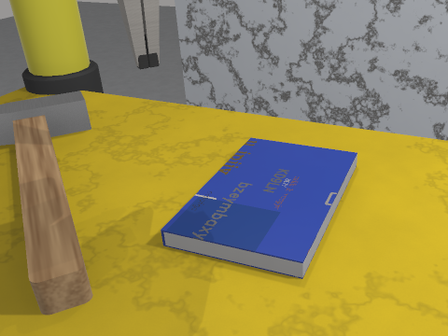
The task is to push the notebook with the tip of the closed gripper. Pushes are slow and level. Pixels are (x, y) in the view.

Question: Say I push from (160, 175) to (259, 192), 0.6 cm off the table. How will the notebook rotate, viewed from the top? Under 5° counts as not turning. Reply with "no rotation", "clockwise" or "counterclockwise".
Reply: no rotation
